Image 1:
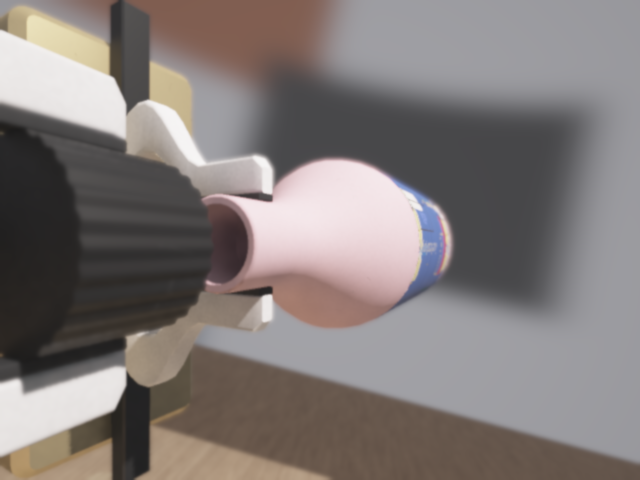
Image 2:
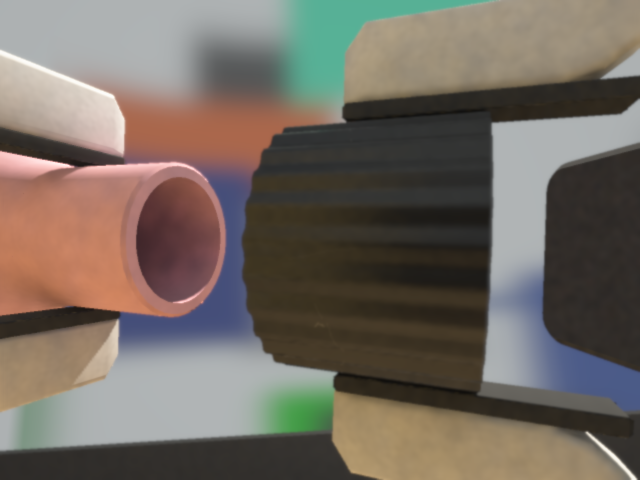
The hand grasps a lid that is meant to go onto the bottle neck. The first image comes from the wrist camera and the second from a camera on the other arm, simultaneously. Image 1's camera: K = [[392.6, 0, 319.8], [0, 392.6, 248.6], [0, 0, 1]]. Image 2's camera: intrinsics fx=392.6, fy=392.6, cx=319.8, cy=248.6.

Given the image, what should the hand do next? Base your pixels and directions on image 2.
It's lined up and straight, so slide it straight on.
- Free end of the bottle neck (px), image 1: (215, 244)
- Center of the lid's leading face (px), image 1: (148, 245)
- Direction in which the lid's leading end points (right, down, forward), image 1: [0.44, -0.01, 0.90]
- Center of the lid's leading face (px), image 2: (301, 246)
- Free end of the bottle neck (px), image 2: (184, 240)
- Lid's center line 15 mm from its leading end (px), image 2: (454, 251)
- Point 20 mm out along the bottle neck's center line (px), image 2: (353, 246)
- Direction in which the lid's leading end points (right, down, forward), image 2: [-0.94, -0.03, 0.33]
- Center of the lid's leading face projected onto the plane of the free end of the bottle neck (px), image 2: (186, 242)
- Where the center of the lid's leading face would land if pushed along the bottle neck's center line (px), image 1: (216, 245)
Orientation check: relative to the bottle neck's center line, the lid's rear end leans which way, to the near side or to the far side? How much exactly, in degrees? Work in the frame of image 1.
0°
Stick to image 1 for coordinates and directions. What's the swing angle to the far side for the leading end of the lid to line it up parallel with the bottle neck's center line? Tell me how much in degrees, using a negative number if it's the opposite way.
0
